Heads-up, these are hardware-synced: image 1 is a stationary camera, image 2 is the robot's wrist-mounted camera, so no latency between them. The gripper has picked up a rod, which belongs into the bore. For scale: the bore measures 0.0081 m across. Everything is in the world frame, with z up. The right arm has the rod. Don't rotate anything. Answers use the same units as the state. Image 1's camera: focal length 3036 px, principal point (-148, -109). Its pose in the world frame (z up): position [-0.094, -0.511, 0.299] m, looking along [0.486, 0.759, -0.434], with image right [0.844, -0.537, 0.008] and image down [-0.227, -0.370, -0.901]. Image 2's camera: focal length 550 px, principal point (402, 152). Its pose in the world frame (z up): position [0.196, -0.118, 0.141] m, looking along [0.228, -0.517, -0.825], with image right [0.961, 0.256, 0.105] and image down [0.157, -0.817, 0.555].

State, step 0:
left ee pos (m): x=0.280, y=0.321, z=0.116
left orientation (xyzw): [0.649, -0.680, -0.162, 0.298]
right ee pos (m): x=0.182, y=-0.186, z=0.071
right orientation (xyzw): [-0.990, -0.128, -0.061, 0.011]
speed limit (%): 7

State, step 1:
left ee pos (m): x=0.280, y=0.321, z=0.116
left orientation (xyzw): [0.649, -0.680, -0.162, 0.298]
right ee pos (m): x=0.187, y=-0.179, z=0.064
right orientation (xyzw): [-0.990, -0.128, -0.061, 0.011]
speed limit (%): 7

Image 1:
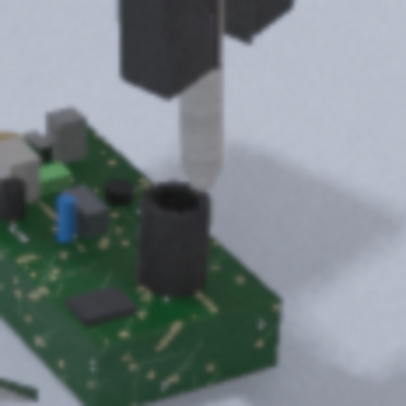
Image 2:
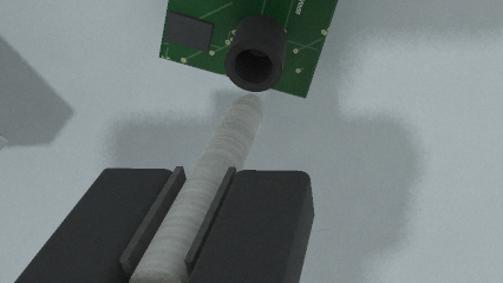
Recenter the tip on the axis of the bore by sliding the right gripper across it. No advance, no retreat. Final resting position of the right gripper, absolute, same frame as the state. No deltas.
x=0.186, y=-0.174, z=0.064

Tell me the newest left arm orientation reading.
[0.649, -0.680, -0.162, 0.298]
